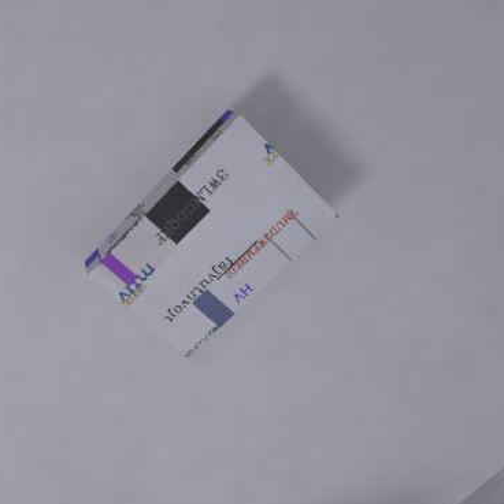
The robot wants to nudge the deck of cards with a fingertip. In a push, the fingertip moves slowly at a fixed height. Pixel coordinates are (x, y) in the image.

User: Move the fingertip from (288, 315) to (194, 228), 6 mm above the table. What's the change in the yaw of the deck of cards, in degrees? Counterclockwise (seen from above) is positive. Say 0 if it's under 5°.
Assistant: 0
